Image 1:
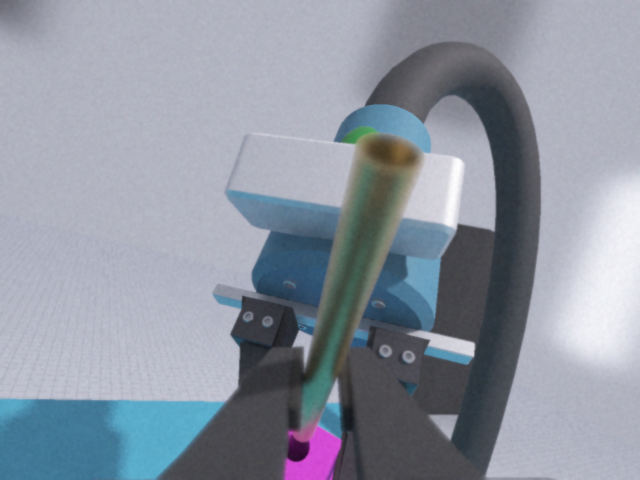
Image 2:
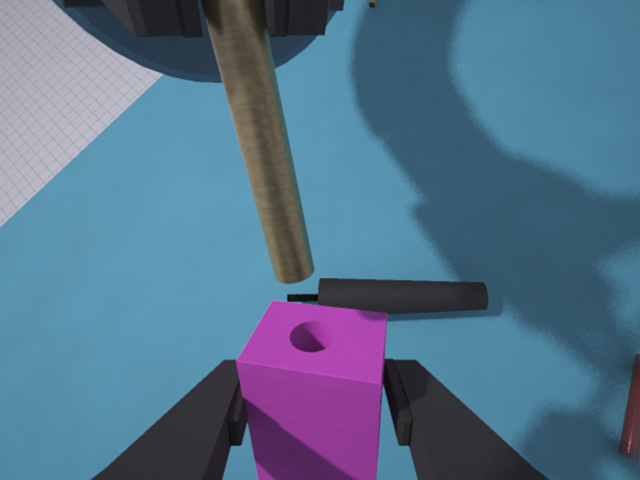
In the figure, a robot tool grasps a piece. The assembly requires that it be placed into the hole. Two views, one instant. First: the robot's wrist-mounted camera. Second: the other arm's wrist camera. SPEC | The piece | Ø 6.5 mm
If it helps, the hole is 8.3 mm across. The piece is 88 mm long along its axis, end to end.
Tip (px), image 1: (303, 428)
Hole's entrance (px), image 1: (296, 446)
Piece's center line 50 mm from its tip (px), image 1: (330, 343)
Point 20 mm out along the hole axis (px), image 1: (292, 426)
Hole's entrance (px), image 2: (312, 335)
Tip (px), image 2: (294, 271)
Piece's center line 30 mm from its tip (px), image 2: (245, 61)
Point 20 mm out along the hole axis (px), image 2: (306, 235)
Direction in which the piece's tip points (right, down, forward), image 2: [0.16, 0.88, 0.45]
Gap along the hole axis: 14.5 mm
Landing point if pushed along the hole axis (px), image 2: (299, 342)
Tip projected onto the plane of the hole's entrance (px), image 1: (305, 443)
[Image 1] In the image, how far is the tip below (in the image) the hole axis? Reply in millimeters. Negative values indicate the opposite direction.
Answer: -0.9
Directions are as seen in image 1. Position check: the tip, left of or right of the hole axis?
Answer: Right
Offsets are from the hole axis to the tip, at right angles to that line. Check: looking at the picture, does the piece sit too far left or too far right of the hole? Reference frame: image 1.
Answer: Too far right
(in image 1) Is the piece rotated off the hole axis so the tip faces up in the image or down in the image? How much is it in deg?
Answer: Up, 1 degree
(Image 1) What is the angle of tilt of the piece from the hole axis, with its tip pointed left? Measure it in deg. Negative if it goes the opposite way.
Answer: +7
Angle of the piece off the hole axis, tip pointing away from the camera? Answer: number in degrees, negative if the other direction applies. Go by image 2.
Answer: +1
